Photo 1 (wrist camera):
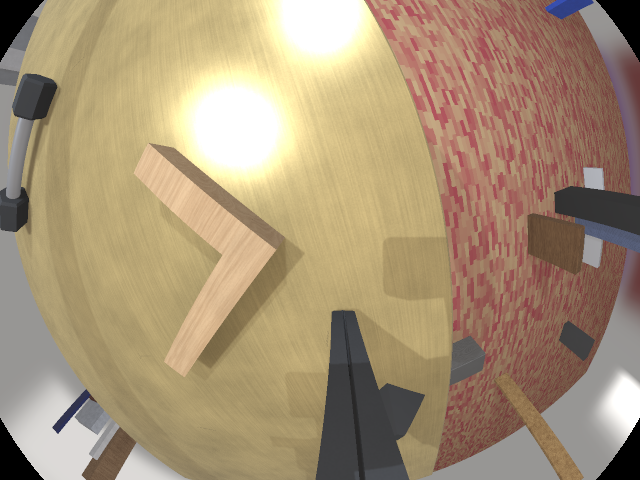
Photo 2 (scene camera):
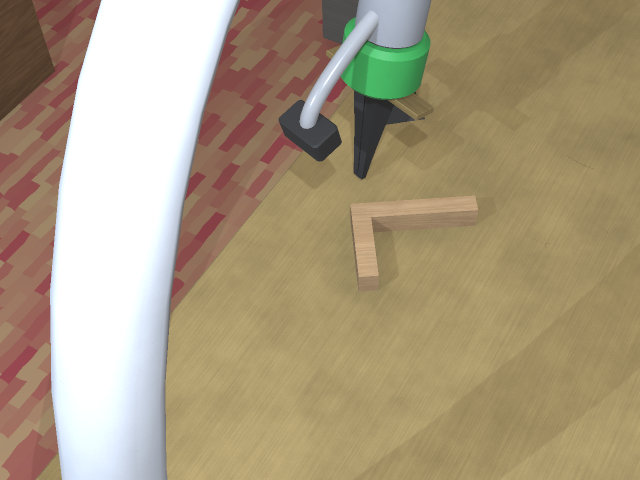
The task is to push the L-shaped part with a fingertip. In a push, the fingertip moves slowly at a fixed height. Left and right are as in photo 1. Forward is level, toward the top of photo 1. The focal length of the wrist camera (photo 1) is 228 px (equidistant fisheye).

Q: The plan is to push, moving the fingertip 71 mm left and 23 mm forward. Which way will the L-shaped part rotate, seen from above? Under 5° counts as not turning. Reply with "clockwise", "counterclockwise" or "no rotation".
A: no rotation

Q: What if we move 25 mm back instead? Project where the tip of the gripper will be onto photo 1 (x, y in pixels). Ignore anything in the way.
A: (340, 348)

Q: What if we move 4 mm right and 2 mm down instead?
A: (348, 310)
